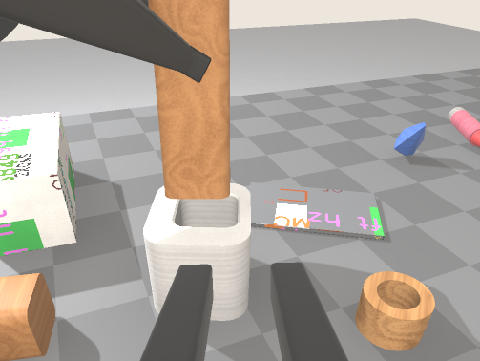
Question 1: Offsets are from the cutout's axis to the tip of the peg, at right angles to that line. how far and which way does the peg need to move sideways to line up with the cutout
3.4 mm right
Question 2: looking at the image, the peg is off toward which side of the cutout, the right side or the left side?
the left side
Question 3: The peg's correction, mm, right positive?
3.4 mm
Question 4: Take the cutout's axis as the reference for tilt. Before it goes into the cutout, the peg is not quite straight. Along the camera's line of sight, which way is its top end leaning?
Away from the camera
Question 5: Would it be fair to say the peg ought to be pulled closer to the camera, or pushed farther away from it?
pulled
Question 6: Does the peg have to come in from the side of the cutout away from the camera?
Yes
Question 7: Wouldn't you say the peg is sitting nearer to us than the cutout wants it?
No
